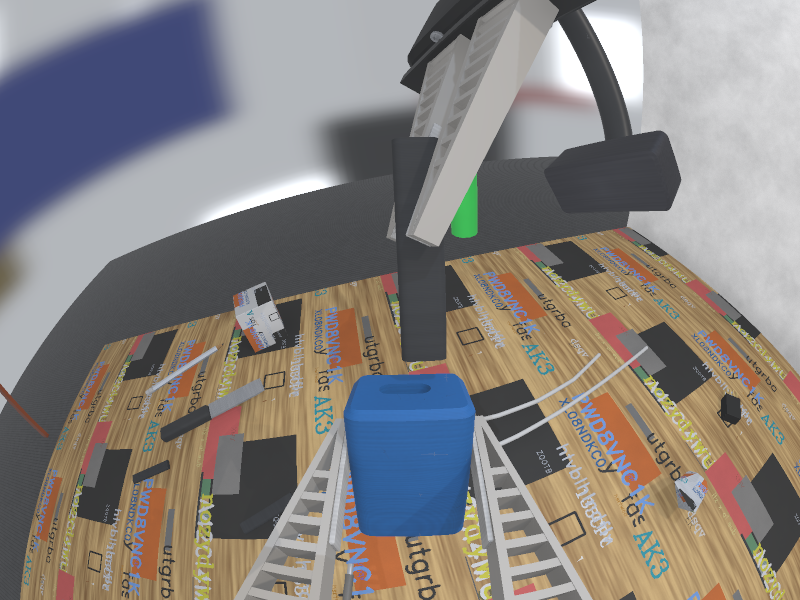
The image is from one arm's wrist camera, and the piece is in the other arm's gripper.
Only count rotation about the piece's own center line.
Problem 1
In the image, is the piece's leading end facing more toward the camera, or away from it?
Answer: Away

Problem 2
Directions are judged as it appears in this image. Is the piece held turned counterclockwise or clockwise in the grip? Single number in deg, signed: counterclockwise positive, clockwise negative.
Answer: -24
